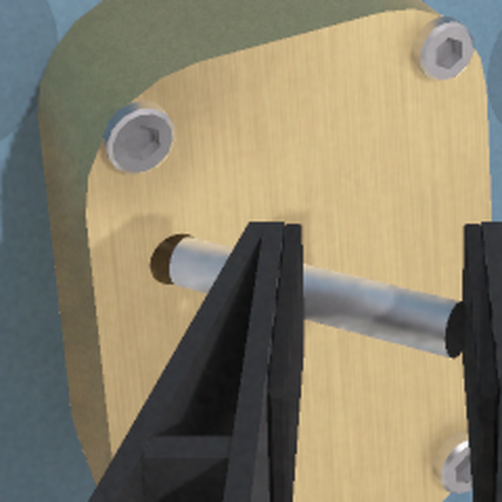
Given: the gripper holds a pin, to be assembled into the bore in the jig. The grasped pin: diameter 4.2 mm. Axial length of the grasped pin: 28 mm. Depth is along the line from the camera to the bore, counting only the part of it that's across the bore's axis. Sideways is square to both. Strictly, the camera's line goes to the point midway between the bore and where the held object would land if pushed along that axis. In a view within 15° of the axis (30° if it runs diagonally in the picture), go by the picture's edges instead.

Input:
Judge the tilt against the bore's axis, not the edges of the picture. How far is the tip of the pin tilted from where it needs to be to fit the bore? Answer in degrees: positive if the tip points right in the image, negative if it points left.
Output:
-32°
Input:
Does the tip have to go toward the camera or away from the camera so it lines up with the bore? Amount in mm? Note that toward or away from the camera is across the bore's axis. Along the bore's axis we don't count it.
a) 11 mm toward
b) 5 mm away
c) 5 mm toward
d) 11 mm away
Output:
b
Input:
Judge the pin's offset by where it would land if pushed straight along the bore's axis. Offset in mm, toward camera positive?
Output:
5 mm
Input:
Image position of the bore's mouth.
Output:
[175, 259]
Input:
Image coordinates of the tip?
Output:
[184, 261]
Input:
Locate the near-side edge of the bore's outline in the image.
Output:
[164, 239]
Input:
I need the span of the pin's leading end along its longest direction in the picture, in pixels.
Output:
51
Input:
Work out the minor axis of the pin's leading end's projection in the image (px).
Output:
28
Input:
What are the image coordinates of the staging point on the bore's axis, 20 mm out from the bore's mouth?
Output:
[250, 387]
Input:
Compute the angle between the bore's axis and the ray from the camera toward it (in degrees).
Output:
37
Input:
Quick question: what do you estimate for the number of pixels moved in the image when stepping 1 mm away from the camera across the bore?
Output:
8.5
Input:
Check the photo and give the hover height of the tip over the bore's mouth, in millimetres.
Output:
7
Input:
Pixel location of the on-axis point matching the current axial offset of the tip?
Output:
[200, 301]
